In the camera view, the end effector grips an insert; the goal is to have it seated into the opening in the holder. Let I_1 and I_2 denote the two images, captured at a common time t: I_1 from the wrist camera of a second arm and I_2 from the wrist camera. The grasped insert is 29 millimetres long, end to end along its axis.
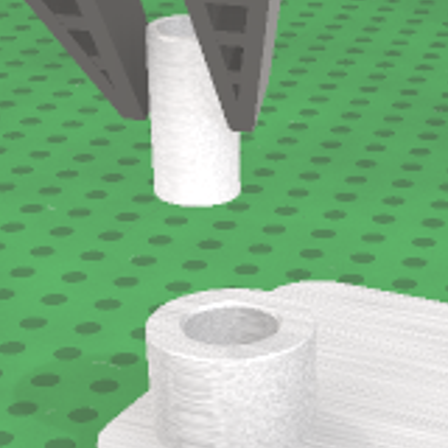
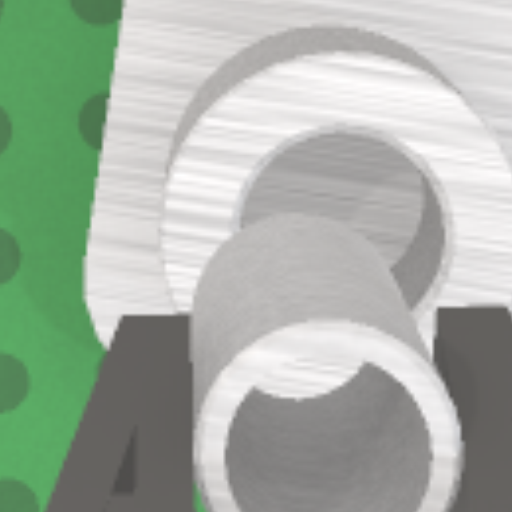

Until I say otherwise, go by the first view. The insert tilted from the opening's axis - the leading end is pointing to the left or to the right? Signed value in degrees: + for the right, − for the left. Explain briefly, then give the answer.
Leading end at [197, 190]
20 mm back along its center line: [192, 77]
If it were straight, that would be at [190, 77]
The difference has a component of 2.3 px to the right
At about 5.94 px/mm, that's 2.3 / 5.94 = 0.4 mm
Its back end leans asin(0.4 / 20) = 1° that way, so its leading end points to the left
Final answer: -1

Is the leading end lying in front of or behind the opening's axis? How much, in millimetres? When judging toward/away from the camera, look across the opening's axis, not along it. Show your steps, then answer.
The first view: leading end at [197, 190], opening at [231, 322]
The second view: leading end at [296, 318], opening at [342, 237]
Let g be the gap along the axis, d the offset away from the first view's camera, and s the offset to the right in the first view
s ≈ -4.6 mm
In the first view it looks 23.3 mm out along the axis: 0.9 g + 0.43 d = 23.3
In the second view it looks 4.5 mm out along the axis: 0.23 g - 0.97 d - 0.08 s = 4.5
Solving: g = 25.1 mm, d = 1.7 mm
Final answer: behind, 1.7 mm

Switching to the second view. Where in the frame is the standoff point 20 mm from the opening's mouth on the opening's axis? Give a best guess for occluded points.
[360, 298]

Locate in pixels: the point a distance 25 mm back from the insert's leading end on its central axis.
[323, 435]

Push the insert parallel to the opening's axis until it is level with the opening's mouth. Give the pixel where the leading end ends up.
[284, 238]

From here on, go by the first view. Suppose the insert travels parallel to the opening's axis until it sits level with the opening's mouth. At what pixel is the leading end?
[205, 319]
